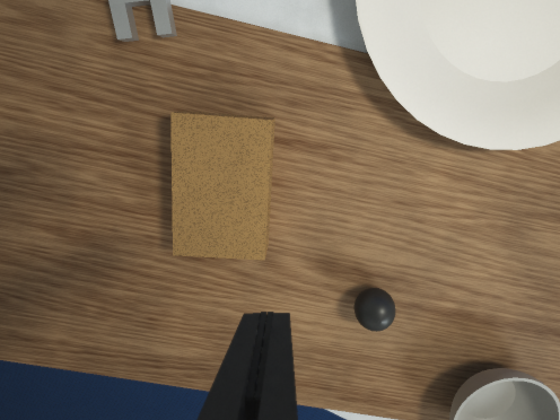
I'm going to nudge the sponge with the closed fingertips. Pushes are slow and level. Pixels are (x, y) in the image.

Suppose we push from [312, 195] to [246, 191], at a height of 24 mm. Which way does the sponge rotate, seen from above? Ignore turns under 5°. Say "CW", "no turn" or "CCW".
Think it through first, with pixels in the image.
In the image, it goes mostly left.
The center of mass is at [224, 185].
The push's line passes through the center of mass.
Pushing left, through the center of mass, slides it with almost no turn.
Answer: no turn
